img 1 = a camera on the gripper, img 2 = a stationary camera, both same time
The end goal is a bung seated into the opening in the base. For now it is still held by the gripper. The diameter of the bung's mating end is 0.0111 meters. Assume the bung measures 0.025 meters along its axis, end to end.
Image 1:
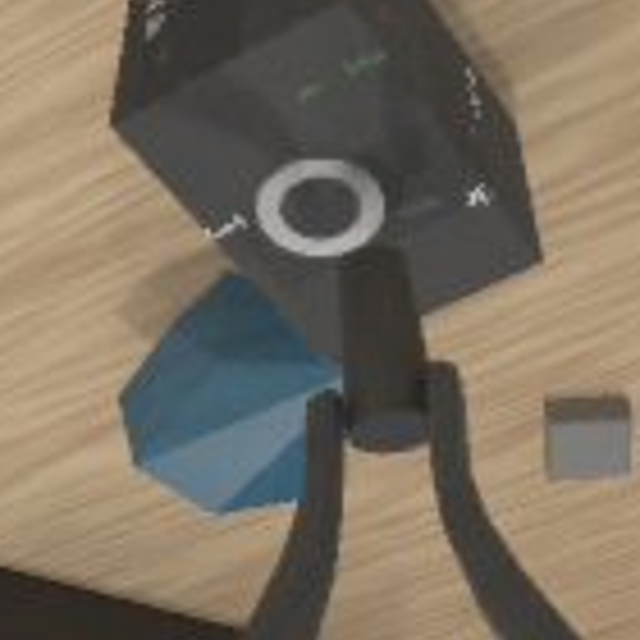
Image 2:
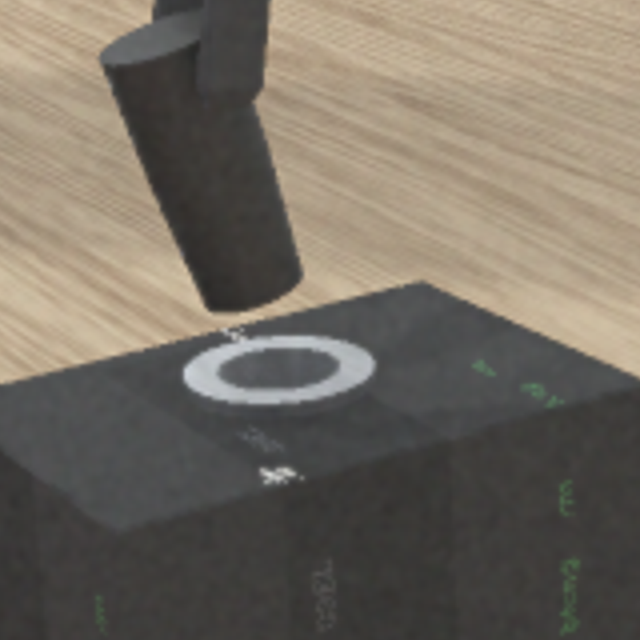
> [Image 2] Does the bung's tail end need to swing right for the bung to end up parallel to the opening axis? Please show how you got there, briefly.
Tip at (254, 289)
20 mm back along its center line: (181, 88)
If it were straight, that would be at (239, 73)
The difference has a component of 59.3 px left
At about 11.43 px/mm, that's 59.3 / 11.43 = 5.2 mm
Its tail end leans asin(5.2 / 20) = 15° that way, so its tip points right
=> Yes

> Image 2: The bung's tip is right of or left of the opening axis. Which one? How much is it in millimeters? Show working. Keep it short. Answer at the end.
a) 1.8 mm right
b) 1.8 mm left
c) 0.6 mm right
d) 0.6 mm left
Tip at (254, 289), opening at (278, 368)
Gap along the axis ≈ 10.1 mm
Pushed straight in, it lands at (261, 395)
Its miss has a component of 19.1 px left
Scale that way ≈ 10.87 px/mm
Offset = 19.1 / 10.87 = 1.8 mm
=> b

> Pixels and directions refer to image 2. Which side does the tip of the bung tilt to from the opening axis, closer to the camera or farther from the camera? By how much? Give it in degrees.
Farther, 3 degrees

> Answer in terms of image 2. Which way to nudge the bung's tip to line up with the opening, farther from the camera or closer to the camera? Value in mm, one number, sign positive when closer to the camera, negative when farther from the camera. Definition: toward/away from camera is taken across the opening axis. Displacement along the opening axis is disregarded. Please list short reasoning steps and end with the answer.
Image 2: tip at (254, 289), opening at (278, 368)
Image 1: tip at (371, 264), opening at (320, 208)
Let g be the gap along the axis, d the offset away from image 2's camera, and s the offset to the right in image 2
s ≈ -1.8 mm
In image 2 it looks 7.2 mm out along the axis: 0.94 g + 0.35 d = 7.2
In image 1 it looks 6.8 mm across the axis (right is positive): -1.0 d - 0.05 s = 6.8
Solving: g = 10.2 mm, d = -6.7 mm
=> -6.7

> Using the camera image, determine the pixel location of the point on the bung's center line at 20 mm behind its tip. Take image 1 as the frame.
(389, 397)

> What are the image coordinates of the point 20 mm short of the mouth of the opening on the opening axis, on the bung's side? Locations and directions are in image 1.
(322, 309)

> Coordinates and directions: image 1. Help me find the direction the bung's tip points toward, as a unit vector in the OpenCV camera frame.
[-0.08, -0.79, 0.61]

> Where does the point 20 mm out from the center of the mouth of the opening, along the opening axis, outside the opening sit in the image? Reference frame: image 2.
(265, 162)

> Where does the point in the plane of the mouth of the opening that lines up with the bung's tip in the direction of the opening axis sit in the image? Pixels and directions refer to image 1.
(368, 215)

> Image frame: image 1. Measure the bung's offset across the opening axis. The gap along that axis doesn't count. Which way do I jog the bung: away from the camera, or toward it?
toward

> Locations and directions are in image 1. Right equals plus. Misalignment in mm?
6.7 mm
